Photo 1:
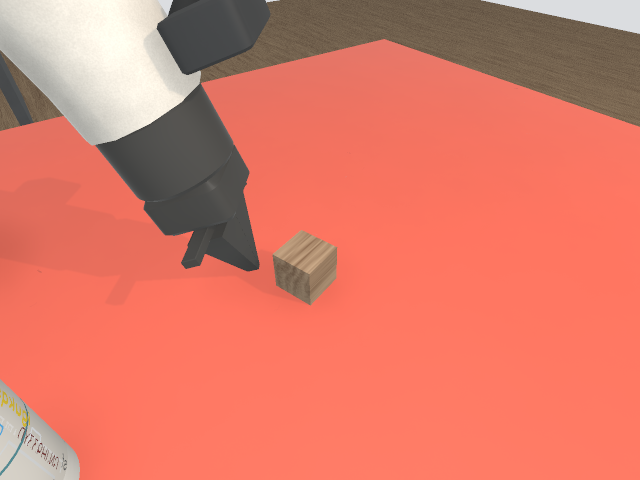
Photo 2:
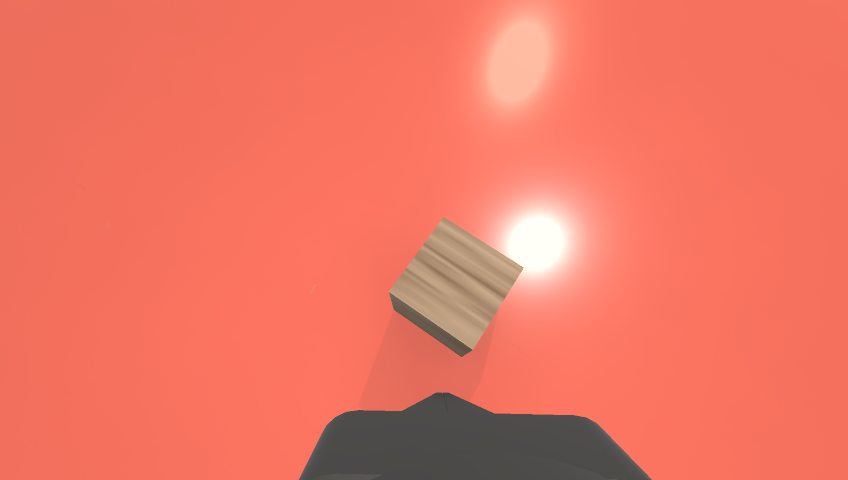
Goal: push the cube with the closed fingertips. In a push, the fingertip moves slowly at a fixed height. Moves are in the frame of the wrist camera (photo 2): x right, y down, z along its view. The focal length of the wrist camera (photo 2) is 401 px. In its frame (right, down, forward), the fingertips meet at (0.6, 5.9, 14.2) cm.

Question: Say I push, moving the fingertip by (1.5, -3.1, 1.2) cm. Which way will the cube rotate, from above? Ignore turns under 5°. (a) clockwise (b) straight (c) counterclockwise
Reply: c
